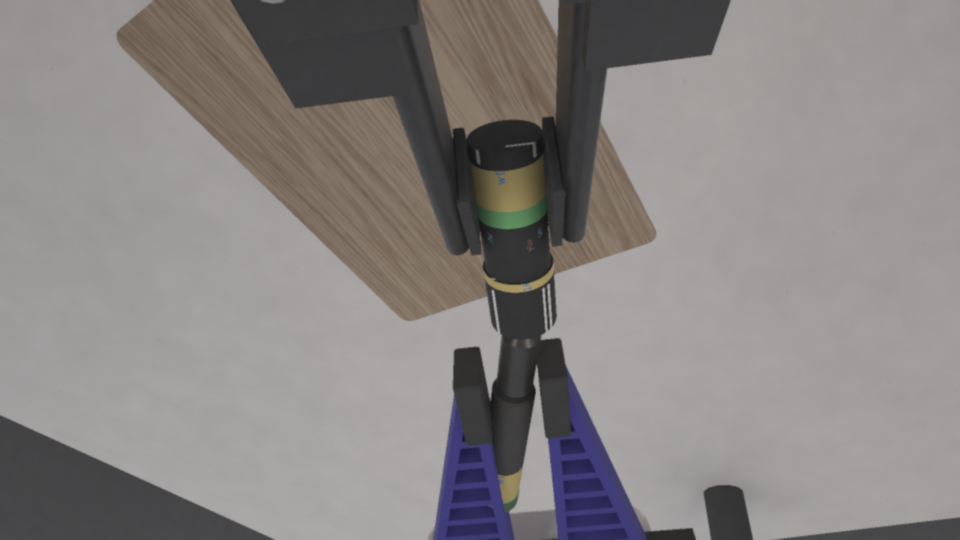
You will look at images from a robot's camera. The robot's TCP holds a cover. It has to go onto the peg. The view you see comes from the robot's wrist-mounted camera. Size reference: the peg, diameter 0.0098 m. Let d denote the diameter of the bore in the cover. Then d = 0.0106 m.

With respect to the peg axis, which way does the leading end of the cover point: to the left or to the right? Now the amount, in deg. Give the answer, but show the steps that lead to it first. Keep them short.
Leading end at [523, 317]
30 mm back along its center line: [512, 209]
If it were straight, that would be at [538, 210]
The difference has a component of 26.2 px to the left
At about 4.85 px/mm, that's 26.2 / 4.85 = 5.4 mm
Its back end leans asin(5.4 / 30) = 10° that way, so its leading end points to the right
=> 10 deg right
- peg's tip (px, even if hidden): [522, 327]
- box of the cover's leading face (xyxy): [491, 295, 556, 340]
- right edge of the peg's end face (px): [534, 329]
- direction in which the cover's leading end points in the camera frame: [0.13, 0.79, 0.60]
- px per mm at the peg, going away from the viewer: 2.8
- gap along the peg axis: 3.6 mm
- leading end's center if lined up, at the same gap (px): [523, 316]
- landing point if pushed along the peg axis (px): [522, 328]
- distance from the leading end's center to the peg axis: 0.1 mm
